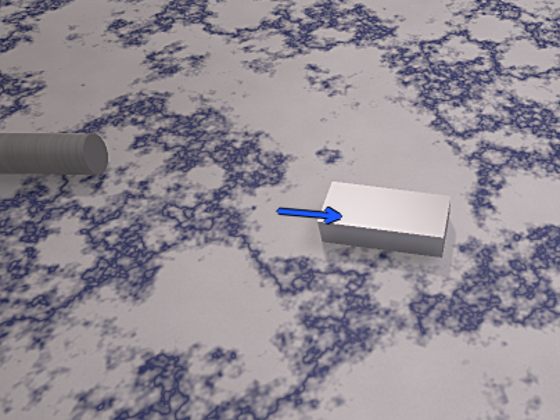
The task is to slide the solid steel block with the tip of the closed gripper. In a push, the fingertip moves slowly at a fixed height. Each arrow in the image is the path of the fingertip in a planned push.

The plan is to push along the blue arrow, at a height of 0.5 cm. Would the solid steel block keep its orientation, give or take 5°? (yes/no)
yes
